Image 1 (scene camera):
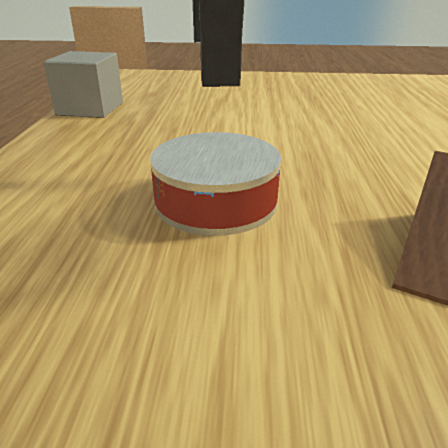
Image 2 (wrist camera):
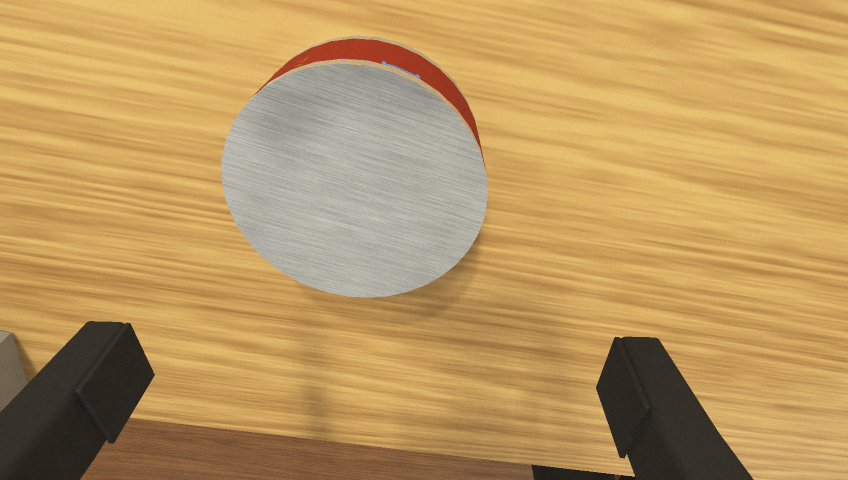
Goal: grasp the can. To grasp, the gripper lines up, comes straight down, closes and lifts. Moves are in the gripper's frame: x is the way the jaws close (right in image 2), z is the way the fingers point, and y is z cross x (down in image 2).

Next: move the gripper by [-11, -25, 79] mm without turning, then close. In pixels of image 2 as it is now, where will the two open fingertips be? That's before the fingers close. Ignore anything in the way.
[207, 109] and [516, 118]

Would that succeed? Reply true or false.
true

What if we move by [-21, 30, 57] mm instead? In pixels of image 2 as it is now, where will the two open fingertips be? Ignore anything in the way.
[191, 282] and [475, 290]

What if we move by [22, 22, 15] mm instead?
[279, 365] and [648, 376]

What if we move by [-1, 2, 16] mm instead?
[176, 305] and [578, 316]

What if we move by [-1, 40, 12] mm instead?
[207, 410] and [555, 420]

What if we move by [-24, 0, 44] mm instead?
[138, 231] and [478, 241]

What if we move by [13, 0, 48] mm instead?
[268, 227] and [599, 237]
